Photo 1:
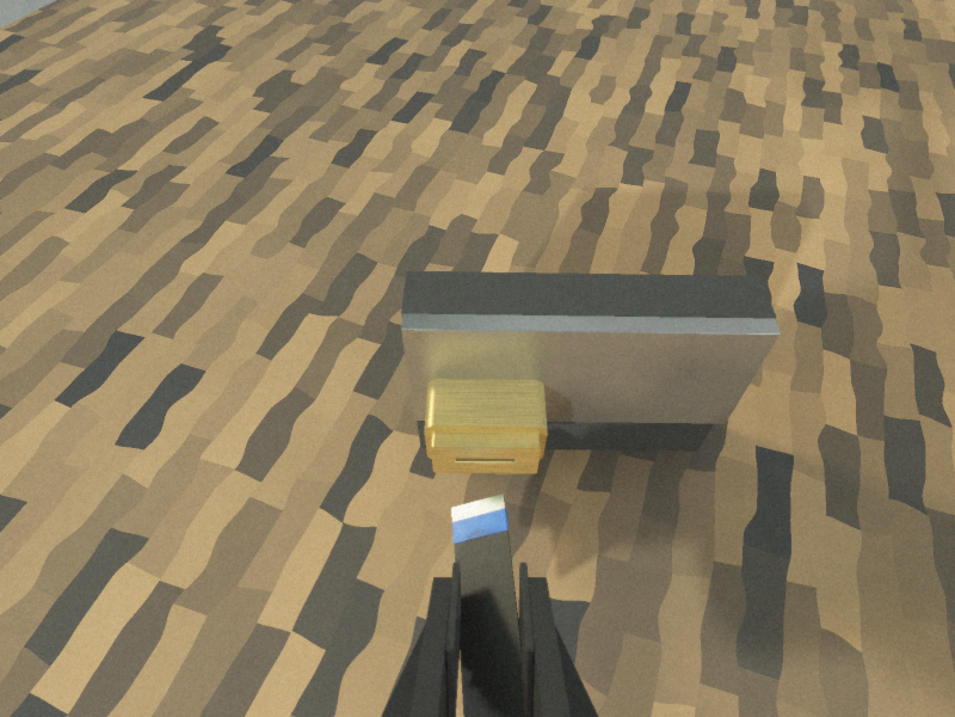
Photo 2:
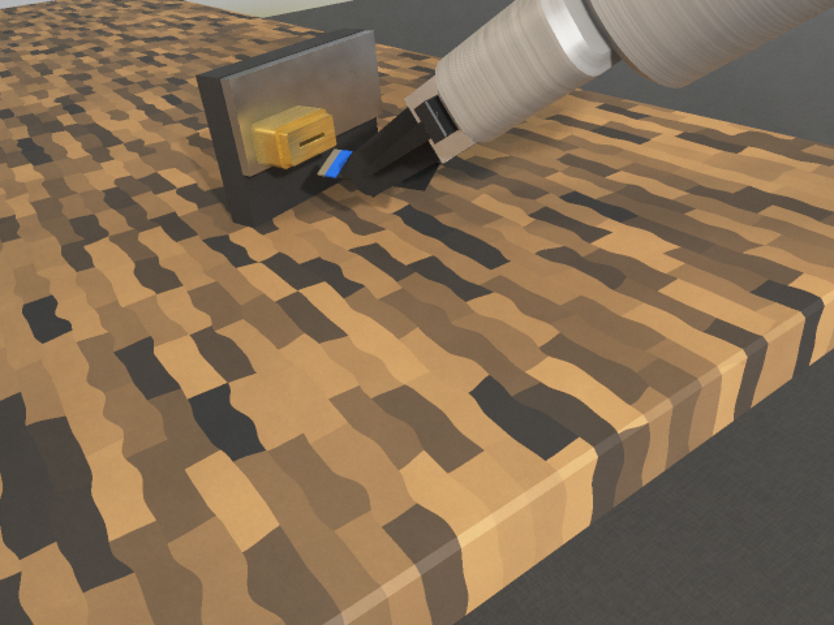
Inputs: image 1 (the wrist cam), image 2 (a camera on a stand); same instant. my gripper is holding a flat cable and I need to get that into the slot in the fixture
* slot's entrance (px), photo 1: (485, 460)
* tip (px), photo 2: (326, 162)
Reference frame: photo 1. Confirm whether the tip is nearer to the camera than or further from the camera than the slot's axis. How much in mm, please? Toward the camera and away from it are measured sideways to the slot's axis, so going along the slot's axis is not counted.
further, 8.4 mm
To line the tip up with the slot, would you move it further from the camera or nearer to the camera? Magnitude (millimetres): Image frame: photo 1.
nearer, 8.4 mm
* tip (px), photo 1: (477, 501)
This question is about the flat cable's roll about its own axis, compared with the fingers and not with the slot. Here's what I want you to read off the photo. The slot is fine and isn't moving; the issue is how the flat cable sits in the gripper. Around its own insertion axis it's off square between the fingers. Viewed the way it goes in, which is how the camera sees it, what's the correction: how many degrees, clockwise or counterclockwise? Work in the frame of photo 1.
23 degrees clockwise
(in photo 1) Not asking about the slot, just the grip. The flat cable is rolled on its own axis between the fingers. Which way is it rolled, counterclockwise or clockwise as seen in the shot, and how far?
Counterclockwise, 23°
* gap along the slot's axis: 7.9 mm
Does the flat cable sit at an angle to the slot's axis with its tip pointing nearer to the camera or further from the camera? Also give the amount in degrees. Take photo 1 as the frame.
0°
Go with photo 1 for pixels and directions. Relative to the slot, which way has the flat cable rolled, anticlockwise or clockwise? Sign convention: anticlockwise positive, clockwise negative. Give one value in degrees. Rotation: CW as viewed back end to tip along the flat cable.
24
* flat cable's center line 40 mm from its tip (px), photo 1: (491, 664)
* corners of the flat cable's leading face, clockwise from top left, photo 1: (451, 507), (503, 493), (504, 495), (453, 509)
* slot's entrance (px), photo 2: (312, 139)
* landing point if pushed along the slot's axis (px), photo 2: (313, 159)
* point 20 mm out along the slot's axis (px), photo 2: (347, 145)
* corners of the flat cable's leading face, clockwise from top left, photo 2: (334, 148), (334, 150), (318, 175), (317, 173)
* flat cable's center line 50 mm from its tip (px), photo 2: (425, 175)
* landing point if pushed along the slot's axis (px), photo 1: (478, 475)
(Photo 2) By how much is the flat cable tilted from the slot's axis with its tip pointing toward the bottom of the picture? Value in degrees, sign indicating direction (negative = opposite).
2
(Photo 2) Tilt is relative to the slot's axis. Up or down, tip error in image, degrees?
Down 2°
